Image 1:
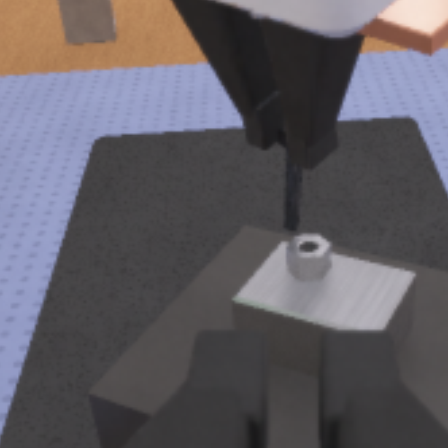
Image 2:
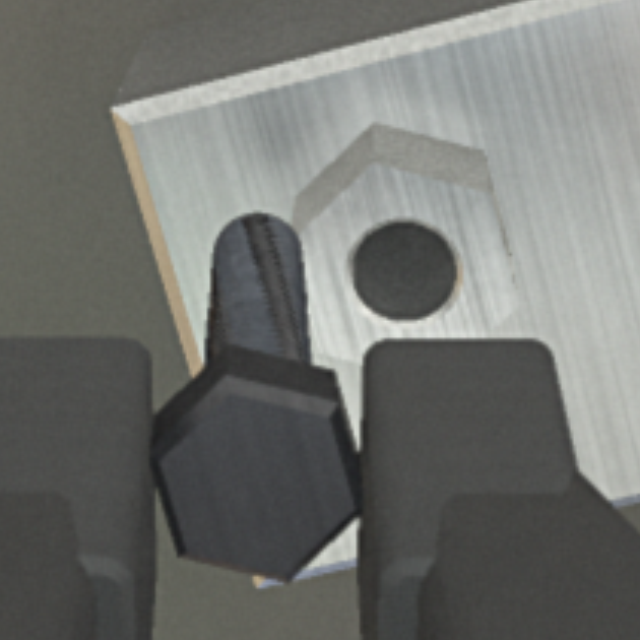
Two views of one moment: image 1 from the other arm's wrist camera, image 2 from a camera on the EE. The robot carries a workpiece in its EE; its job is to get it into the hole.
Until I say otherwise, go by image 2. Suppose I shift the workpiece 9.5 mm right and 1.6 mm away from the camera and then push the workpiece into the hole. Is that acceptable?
Not yet. Swing the workpiece's tail end 3.1° left and 2.5° away from the camera, pivoting on its leading end. Then make that move, and push it straight in.
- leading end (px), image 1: [291, 226]
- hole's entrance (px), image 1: [308, 245]
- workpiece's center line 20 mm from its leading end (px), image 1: [293, 177]
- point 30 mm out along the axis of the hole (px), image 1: [305, 169]
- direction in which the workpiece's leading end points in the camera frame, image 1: [-0.03, 0.82, 0.57]
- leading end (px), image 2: [257, 255]
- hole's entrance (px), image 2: [403, 274]
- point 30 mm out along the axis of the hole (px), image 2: [409, 464]
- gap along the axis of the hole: 3.1 mm
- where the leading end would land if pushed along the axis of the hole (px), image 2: [260, 239]
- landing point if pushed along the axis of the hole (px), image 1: [292, 233]
